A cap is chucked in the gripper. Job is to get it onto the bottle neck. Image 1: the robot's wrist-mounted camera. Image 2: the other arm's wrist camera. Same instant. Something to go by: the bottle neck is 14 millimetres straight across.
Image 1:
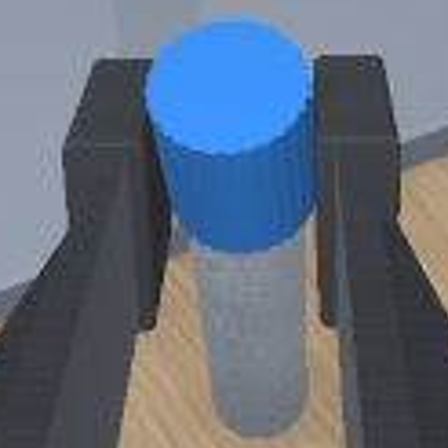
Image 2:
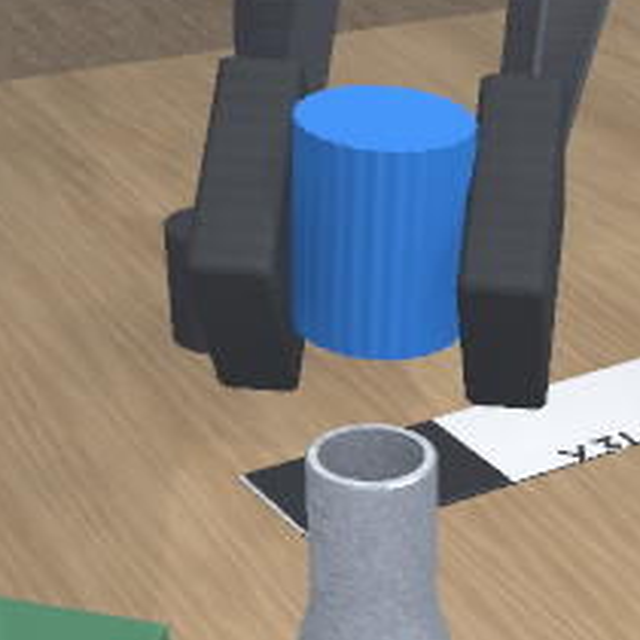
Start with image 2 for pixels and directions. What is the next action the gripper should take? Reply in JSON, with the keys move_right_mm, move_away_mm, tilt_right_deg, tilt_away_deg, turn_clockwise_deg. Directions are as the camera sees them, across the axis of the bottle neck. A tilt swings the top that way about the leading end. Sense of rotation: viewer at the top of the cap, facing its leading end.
{"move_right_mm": -0.9, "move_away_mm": -11.9, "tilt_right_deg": -3, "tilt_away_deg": 0, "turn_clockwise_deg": 0}
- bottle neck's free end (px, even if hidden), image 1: [241, 151]
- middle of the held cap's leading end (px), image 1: [244, 189]
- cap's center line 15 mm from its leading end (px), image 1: [233, 121]
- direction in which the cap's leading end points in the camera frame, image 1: [0.03, 0.56, 0.83]
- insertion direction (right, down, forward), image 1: [-0.01, 0.57, 0.82]
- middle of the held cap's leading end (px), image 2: [377, 321]
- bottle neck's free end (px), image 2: [371, 454]
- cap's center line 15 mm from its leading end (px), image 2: [382, 186]
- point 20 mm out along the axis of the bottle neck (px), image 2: [368, 276]
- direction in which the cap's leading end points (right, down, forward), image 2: [-0.09, 0.79, 0.61]
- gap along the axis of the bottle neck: 9.6 mm
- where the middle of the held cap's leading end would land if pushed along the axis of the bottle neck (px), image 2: [378, 401]
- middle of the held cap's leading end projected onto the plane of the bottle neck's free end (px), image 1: [247, 228]
